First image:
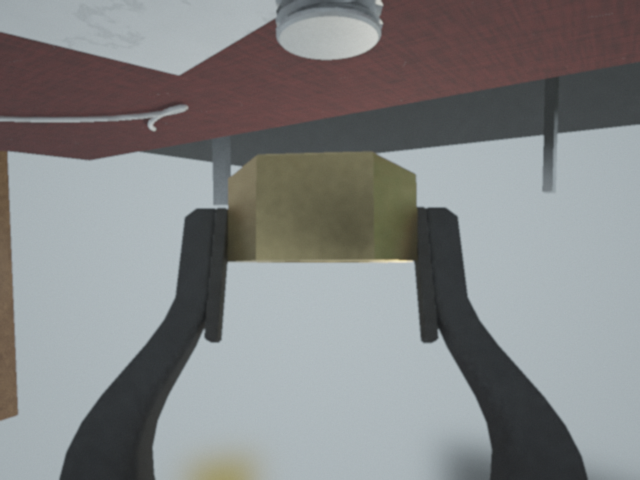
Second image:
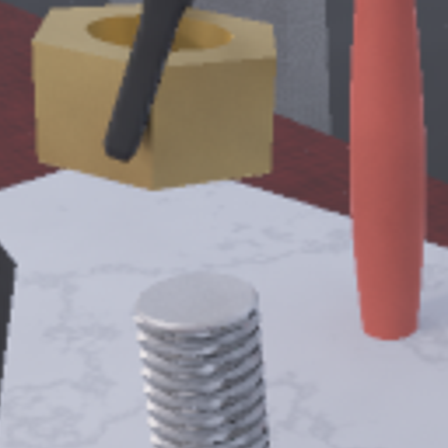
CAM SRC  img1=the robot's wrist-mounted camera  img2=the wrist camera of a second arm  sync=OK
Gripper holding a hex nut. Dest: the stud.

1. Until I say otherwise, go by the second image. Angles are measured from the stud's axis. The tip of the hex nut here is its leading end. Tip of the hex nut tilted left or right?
Left

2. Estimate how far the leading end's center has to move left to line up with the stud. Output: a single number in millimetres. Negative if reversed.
-3

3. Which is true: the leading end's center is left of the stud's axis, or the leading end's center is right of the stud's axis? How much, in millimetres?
3 mm left

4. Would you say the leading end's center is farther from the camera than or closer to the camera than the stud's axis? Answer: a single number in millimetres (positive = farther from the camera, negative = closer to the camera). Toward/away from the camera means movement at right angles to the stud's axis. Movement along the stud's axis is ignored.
+2

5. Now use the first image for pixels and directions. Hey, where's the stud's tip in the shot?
(328, 40)

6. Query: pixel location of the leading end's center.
(320, 175)

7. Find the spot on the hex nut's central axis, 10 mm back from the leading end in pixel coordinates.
(320, 225)

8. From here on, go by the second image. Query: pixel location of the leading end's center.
(159, 146)

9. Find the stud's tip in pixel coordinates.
(196, 297)

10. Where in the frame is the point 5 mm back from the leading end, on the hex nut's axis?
(159, 114)

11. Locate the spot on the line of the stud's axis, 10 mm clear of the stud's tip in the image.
(190, 238)

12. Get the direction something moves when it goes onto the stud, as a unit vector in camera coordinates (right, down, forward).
[0.01, 0.88, 0.48]

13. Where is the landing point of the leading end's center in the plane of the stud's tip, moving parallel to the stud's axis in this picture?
(176, 293)

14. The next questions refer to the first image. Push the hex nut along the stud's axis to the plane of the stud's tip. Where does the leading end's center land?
(320, 47)
